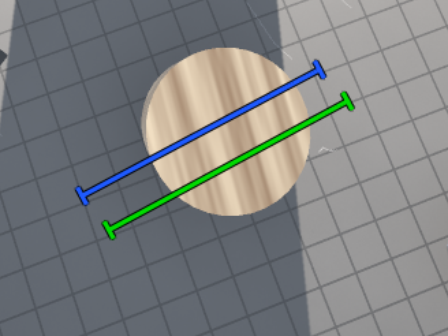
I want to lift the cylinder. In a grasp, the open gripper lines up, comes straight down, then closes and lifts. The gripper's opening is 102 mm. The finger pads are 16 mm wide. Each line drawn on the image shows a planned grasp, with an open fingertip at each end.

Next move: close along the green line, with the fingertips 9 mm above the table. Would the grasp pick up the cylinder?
Yes
